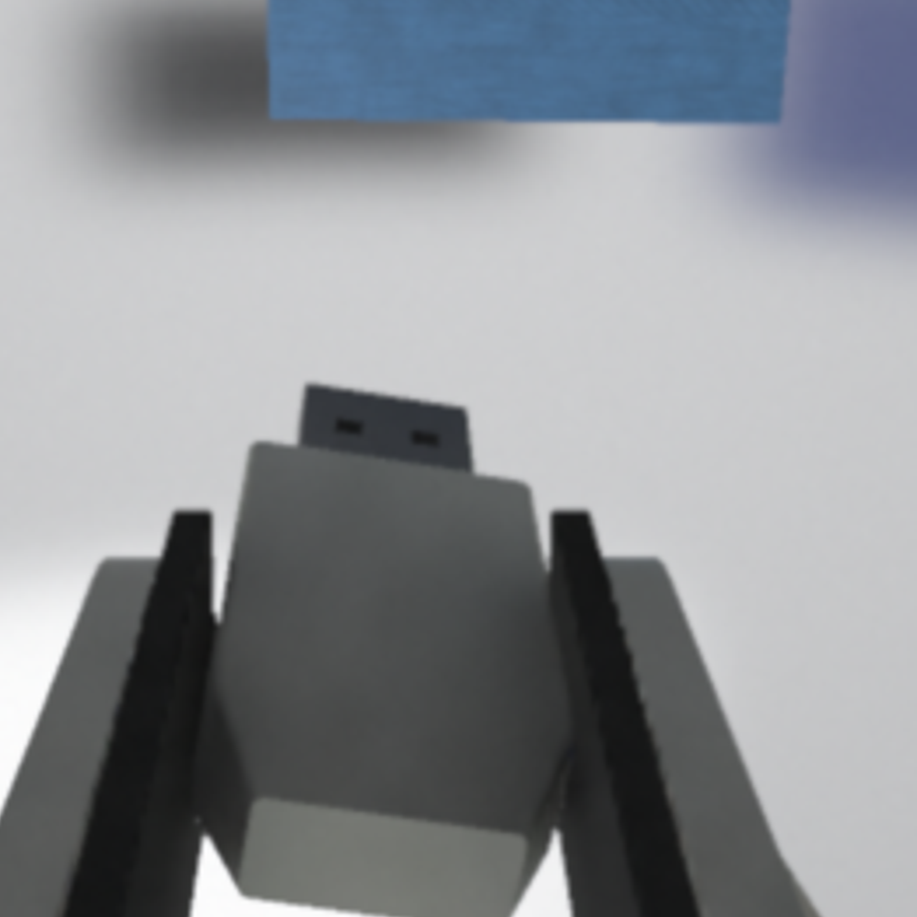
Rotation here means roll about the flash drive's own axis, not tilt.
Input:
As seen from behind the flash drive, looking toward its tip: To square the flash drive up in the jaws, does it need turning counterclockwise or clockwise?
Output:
Counterclockwise
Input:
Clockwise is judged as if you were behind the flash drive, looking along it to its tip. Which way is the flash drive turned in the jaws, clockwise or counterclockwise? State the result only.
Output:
Clockwise
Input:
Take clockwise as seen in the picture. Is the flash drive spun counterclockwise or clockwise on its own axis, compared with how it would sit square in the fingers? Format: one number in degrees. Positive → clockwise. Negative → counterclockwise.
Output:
9.9
